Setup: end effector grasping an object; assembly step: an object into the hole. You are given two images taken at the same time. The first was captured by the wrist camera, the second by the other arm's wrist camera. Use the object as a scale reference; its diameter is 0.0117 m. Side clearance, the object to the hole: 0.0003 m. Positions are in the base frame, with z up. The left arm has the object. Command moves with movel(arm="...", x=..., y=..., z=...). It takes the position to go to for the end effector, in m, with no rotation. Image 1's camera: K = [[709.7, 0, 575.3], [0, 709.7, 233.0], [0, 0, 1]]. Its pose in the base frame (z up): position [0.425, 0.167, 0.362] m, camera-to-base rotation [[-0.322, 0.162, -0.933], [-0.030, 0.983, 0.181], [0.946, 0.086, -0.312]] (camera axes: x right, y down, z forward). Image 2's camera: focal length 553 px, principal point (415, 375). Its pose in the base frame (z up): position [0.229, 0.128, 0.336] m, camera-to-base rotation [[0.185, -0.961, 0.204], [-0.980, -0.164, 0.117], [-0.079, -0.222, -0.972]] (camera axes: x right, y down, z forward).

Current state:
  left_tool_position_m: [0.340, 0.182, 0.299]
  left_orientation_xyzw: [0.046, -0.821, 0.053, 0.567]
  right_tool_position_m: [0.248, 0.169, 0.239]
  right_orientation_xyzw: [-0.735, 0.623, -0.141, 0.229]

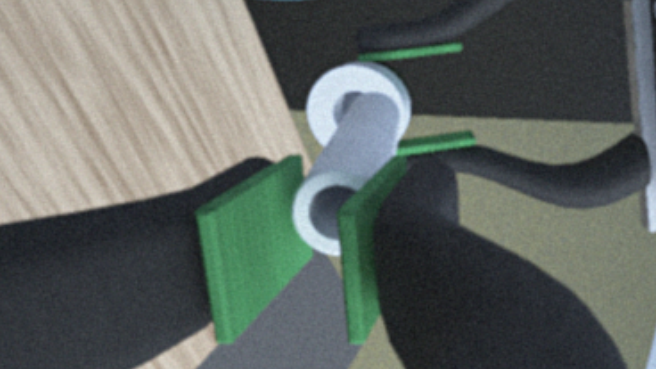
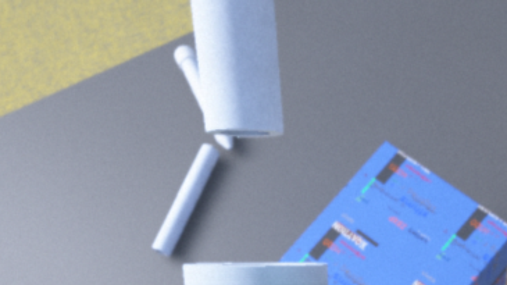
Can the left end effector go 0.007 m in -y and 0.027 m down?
movel(arm="left", x=0.340, y=0.175, z=0.272)
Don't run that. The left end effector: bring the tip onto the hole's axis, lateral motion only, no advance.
movel(arm="left", x=0.343, y=0.185, z=0.292)
